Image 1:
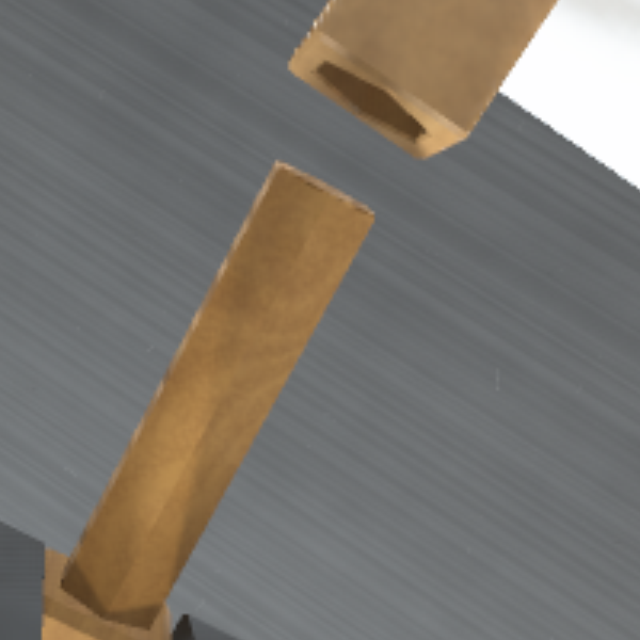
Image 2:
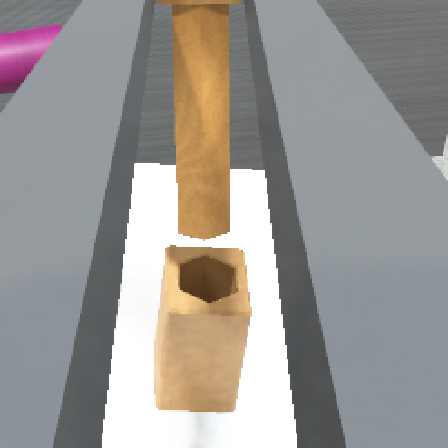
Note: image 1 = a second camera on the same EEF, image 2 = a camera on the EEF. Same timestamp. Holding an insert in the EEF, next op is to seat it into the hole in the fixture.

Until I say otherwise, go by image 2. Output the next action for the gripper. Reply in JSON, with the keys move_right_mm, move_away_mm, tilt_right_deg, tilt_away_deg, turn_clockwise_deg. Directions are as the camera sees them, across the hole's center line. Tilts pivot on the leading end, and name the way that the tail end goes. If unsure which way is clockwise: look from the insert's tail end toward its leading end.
{"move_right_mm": 1.6, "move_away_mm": -4.0, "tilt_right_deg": 8, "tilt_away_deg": -11, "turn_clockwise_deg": -2}
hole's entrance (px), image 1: [370, 102]
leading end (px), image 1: [326, 187]
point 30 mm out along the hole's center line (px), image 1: [124, 477]
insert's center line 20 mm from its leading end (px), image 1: [194, 434]
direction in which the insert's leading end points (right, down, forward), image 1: [0.44, -0.84, -0.33]
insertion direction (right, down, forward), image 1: [0.55, -0.83, -0.11]
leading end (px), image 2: [203, 226]
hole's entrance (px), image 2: [207, 277]
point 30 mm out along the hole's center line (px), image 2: [233, 100]
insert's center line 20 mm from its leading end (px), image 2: [201, 95]
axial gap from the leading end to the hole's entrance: 5.5 mm
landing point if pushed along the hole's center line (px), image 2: [199, 256]
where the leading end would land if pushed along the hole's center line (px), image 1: [370, 119]
